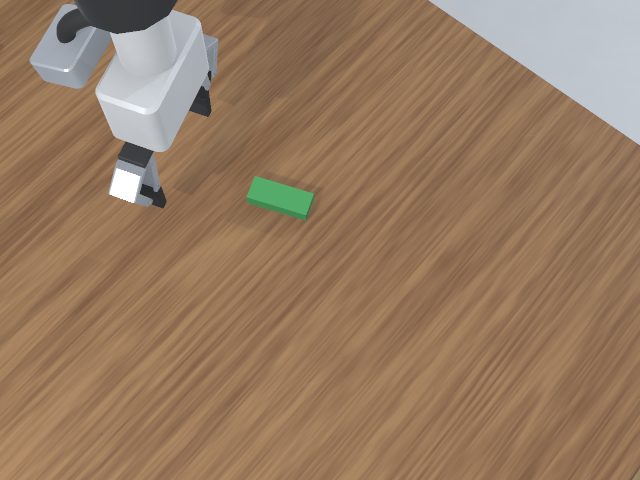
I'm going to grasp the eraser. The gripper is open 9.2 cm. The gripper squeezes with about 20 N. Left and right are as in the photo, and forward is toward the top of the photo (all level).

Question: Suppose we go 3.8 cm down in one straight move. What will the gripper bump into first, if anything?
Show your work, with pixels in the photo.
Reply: Path of the gripper's tip: [178, 155] to [184, 174]
Height above the table: 3.2 cm to -0.7 cm
After 3.3 cm, a finger hits the table at [193, 128].
Answer: The table
